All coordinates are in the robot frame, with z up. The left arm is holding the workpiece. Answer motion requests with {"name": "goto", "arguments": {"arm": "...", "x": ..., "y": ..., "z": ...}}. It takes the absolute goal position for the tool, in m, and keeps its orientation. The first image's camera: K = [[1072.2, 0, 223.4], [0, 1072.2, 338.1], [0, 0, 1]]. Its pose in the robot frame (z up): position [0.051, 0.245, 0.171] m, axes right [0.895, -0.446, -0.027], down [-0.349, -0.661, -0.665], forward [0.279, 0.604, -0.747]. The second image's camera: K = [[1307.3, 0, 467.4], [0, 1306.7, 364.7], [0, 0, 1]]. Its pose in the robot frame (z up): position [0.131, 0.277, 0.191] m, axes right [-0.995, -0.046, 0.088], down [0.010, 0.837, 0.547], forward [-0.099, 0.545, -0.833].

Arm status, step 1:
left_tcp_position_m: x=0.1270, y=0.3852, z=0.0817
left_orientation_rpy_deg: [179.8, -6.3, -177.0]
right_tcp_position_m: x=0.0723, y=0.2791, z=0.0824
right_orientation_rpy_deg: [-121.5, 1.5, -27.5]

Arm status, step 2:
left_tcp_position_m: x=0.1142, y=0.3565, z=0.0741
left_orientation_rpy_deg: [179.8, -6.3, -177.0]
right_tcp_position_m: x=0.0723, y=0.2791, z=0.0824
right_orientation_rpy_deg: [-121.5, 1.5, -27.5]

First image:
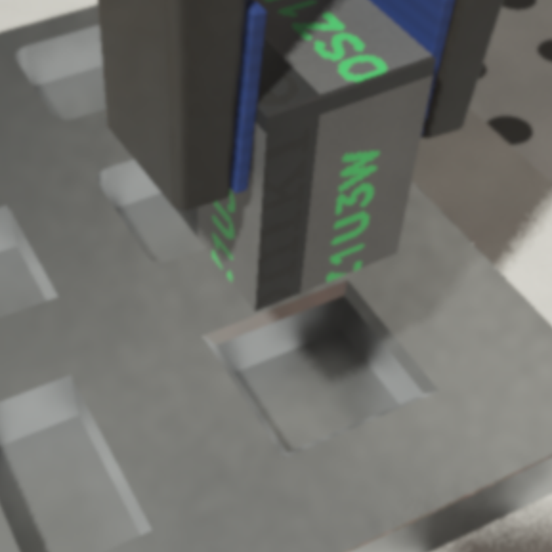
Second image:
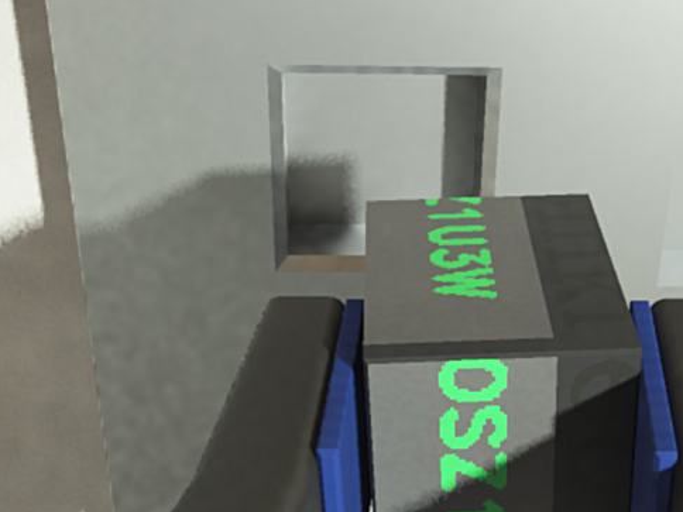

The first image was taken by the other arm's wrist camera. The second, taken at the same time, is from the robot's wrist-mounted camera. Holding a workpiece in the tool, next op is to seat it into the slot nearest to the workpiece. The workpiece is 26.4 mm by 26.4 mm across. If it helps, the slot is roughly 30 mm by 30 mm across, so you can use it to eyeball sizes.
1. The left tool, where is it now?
x=0.1142, y=0.3565, z=0.0741
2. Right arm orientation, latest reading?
[-121.5, 1.5, -27.5]
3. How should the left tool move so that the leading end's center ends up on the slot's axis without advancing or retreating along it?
{"name": "goto", "arguments": {"arm": "left", "x": 0.1243, "y": 0.3595, "z": 0.0741}}
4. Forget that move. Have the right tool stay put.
{"name": "goto", "arguments": {"arm": "right", "x": 0.0723, "y": 0.2791, "z": 0.0824}}
